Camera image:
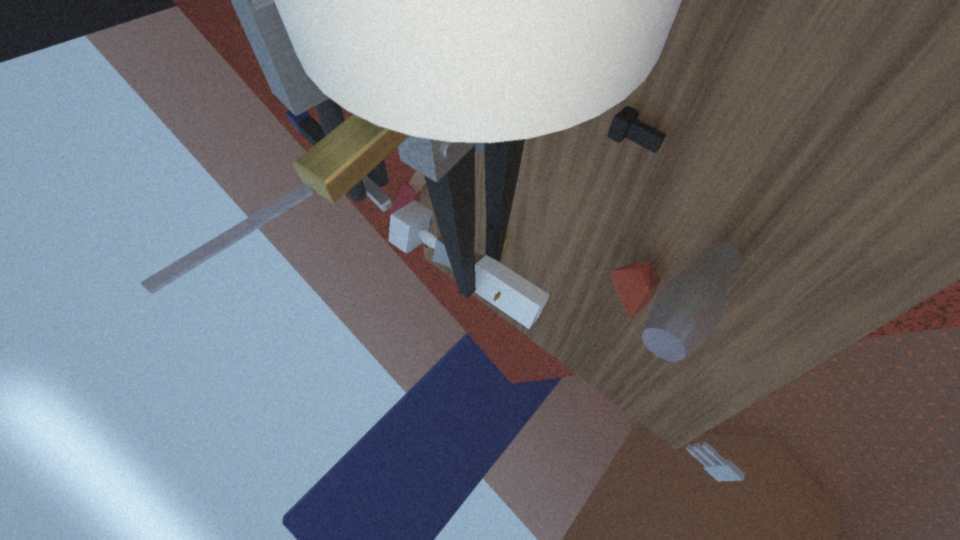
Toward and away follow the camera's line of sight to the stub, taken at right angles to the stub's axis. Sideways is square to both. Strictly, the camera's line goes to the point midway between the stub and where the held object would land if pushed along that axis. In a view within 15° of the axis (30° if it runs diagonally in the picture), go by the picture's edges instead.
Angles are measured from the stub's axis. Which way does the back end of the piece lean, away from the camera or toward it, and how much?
Away from the camera, 3 degrees.
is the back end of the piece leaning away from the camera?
yes
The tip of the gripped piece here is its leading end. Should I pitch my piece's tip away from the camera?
Yes.
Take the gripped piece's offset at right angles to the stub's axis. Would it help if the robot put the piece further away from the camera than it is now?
Yes
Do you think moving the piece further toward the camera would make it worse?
Yes
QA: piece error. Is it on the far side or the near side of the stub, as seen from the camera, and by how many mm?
Near side, 1.3 mm
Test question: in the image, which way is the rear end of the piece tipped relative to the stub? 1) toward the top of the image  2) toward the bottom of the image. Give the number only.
1
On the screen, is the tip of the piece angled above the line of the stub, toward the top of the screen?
No
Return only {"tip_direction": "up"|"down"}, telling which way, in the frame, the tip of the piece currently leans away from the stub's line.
{"tip_direction": "down"}
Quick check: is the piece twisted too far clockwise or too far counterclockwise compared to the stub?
clockwise
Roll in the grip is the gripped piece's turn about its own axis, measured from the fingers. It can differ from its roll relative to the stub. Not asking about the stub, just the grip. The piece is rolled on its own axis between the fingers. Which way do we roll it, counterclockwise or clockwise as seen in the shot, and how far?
Counterclockwise, 21°
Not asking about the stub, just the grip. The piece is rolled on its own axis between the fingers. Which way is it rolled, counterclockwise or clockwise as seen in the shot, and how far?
Clockwise, 21°
